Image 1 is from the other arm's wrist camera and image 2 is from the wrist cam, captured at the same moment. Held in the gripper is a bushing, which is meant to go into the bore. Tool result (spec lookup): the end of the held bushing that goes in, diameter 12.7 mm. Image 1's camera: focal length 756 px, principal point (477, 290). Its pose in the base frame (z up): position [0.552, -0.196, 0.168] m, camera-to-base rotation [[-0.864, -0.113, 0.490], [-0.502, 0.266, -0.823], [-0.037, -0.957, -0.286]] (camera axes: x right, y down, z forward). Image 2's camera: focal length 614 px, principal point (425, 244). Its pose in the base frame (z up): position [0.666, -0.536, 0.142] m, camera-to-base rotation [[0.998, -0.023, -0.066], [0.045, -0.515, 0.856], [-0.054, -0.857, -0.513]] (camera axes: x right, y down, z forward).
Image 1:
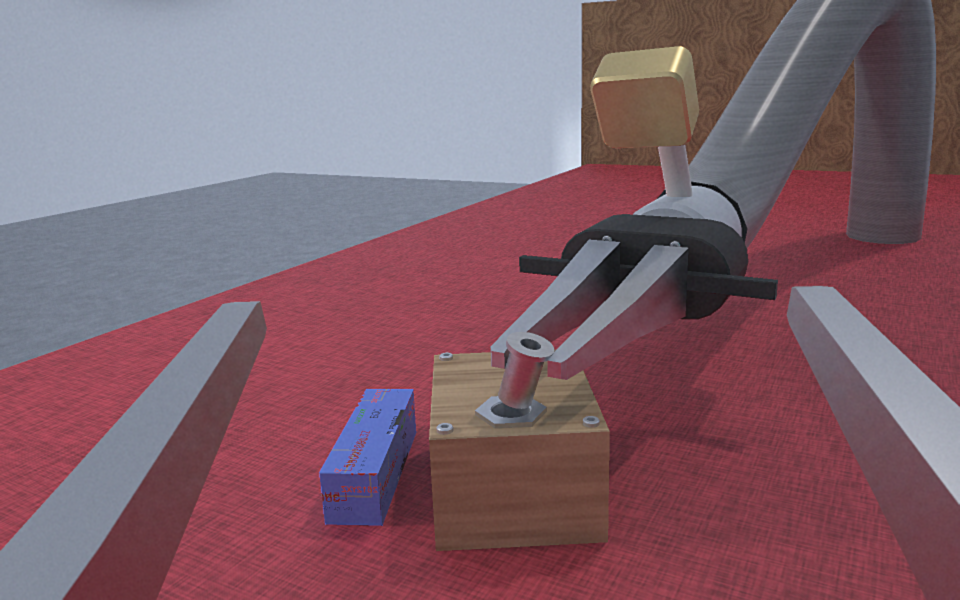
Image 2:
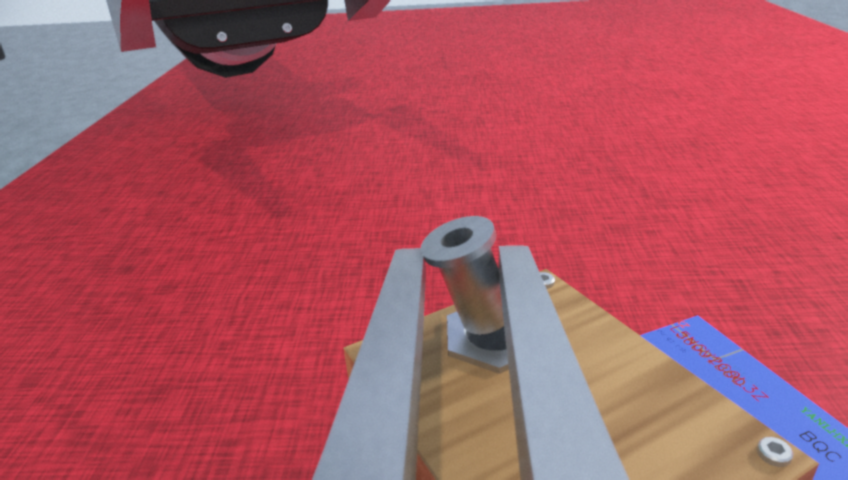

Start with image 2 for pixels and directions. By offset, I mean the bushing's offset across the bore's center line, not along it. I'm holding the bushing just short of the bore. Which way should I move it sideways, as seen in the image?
Right.
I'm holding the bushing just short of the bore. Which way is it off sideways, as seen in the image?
Left.
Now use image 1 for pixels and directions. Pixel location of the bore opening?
(510, 408)
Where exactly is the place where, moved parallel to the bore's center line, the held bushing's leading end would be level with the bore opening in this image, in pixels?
(515, 409)
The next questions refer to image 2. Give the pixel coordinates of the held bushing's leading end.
(487, 316)
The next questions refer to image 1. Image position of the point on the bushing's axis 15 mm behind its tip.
(525, 363)
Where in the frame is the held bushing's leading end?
(514, 398)
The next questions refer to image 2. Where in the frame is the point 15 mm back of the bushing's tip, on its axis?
(468, 266)
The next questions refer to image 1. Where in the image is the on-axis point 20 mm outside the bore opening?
(509, 357)
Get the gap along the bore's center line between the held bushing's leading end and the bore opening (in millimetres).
4.4 mm
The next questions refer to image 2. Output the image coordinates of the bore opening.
(494, 330)
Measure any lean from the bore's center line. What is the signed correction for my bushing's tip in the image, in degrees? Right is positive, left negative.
-17°
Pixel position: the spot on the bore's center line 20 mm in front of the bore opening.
(495, 261)
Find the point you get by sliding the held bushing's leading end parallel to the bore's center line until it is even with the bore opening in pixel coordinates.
(487, 330)
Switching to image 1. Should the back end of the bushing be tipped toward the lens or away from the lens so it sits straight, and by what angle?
Away from the lens, 8°
